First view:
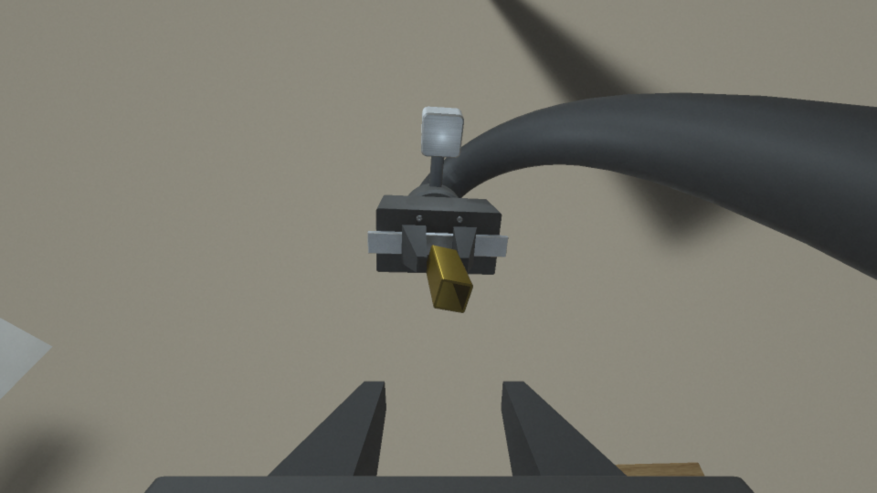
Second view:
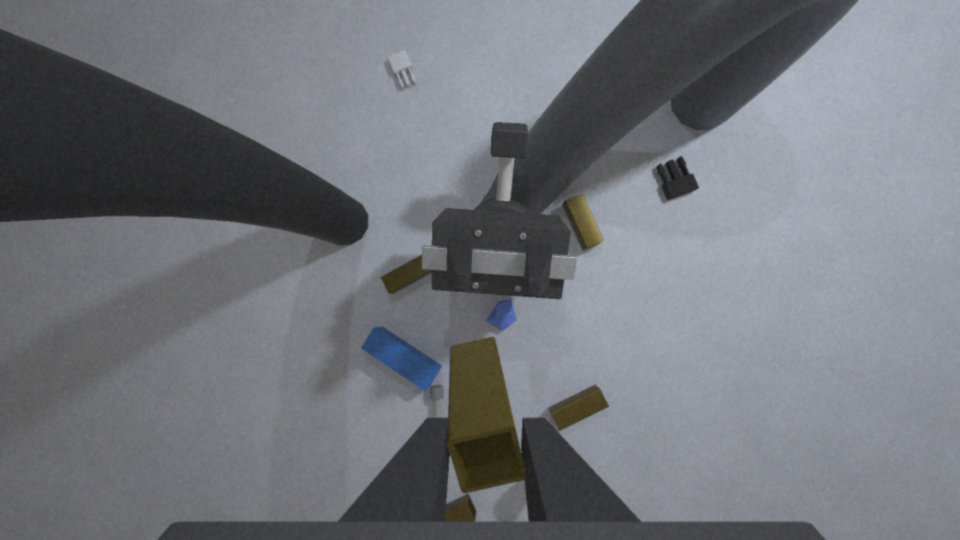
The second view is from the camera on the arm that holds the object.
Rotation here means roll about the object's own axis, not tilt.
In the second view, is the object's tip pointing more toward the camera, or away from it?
away
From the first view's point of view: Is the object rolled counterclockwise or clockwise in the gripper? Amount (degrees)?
12° clockwise
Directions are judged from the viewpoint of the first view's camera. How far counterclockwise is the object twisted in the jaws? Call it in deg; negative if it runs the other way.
-12
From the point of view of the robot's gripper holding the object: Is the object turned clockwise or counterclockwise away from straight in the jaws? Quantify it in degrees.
12° counterclockwise
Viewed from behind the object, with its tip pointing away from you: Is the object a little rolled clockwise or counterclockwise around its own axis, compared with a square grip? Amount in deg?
12° counterclockwise
